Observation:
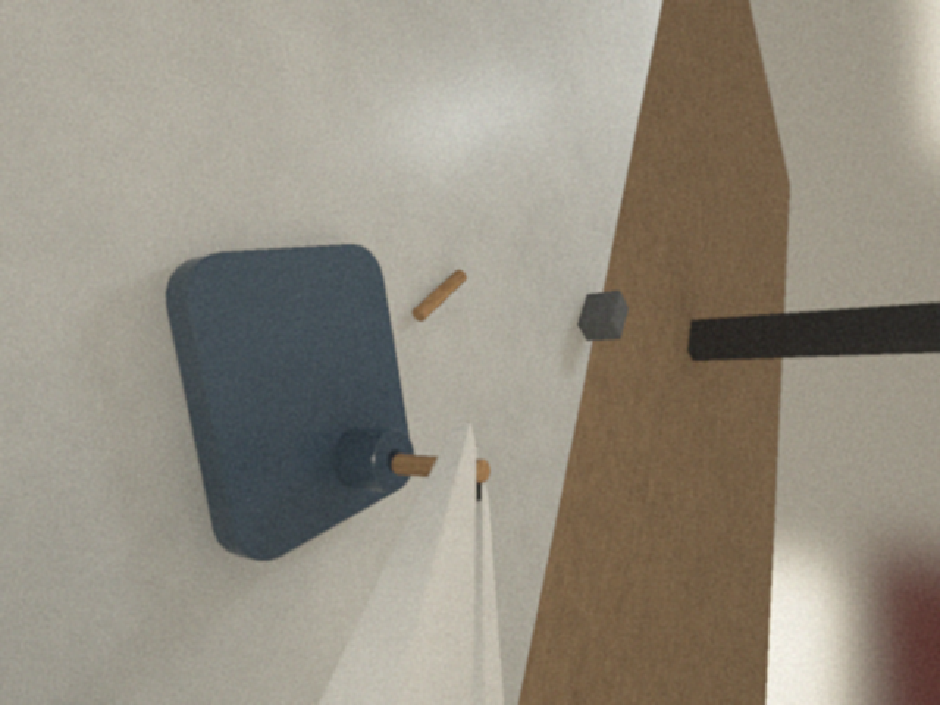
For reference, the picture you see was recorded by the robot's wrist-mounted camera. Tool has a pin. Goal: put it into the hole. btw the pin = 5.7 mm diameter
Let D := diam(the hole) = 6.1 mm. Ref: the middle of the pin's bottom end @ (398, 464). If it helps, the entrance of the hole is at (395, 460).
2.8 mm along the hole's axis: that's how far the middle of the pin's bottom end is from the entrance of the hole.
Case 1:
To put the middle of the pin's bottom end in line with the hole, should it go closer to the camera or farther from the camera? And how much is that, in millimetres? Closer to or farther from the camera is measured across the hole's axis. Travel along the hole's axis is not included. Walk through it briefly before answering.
Leading end at (398, 464), hole at (395, 460)
Gap along the axis ≈ 2.8 mm
Pushed straight in, it lands at (391, 463)
Its miss has a component of 3.5 px closer to the camera
Scale that way ≈ 2.41 px/mm
Offset = 3.5 / 2.41 = 1.5 mm
=> 1.5 mm farther
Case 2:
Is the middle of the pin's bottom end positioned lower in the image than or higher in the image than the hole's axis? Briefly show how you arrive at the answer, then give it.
Leading end at (398, 464), hole at (395, 460)
Gap along the axis ≈ 2.8 mm
Pushed straight in, it lands at (391, 463)
Its miss has a component of 3.4 px down in the image
Scale that way ≈ 3.62 px/mm
Offset = 3.4 / 3.62 = 0.9 mm
=> Lower
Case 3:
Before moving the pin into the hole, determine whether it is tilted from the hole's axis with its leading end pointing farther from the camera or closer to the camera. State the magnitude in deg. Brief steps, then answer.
If it were straight, the pin would be seen about 48° from end-on
It's seen about 39° from end-on
Its tail end leans 48 - 39 = 9° closer to the camera, so its leading end points farther from the camera
=> 9° farther
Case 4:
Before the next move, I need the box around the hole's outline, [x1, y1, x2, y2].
[388, 449, 402, 471]
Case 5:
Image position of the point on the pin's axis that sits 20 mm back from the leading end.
(448, 468)
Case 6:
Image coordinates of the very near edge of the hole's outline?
(388, 460)
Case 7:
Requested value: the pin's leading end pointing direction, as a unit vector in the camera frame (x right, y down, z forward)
[-0.71, 0.08, 0.70]
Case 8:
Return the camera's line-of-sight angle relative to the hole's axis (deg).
48
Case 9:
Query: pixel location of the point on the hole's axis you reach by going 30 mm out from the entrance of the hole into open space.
(483, 467)
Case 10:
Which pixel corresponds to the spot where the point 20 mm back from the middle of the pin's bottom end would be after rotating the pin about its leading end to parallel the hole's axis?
(456, 469)
